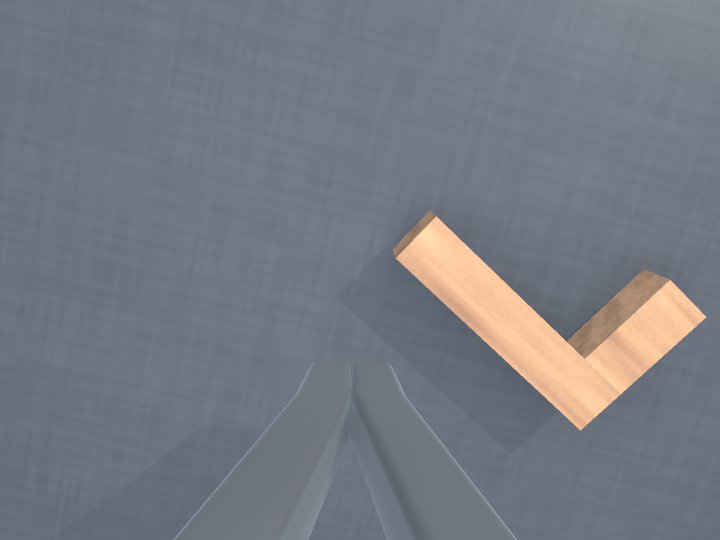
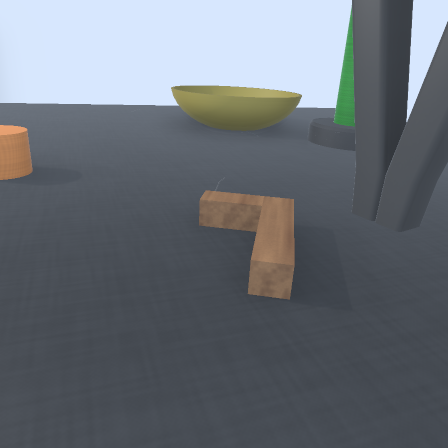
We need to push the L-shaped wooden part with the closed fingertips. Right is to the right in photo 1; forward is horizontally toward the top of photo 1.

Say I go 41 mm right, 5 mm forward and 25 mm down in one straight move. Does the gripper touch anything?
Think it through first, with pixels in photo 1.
Path of the gripper's tip: (351, 386) to (497, 331)
Height above the table: 30 mm to 4 mm
After 31 mm, a finger hits the L-shaped wooden part at (486, 330).
Answer: Yes.
